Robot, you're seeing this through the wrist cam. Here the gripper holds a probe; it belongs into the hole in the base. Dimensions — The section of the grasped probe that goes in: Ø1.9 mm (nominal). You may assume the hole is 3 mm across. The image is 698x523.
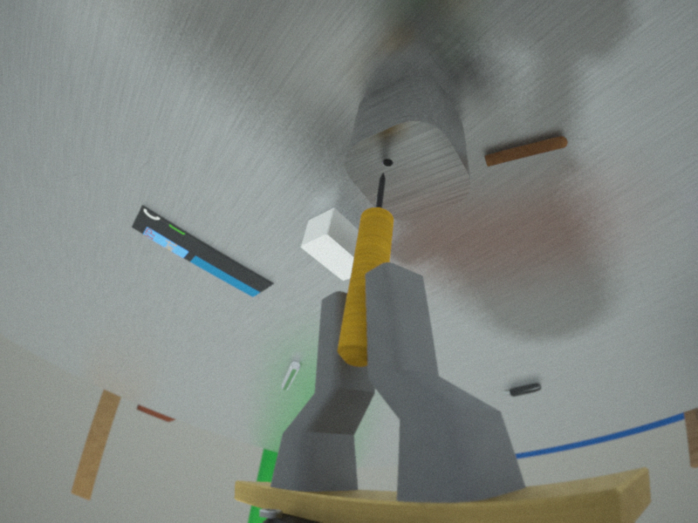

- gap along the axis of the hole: 2.2 mm
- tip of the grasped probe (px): [383, 173]
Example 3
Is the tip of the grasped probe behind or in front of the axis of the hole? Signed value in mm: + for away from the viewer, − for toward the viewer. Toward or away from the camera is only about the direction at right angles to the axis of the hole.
2.2
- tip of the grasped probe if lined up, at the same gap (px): [387, 167]
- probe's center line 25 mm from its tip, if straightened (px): [374, 236]
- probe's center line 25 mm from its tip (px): [374, 236]
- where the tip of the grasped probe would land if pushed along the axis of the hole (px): [383, 168]
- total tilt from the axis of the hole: 0°
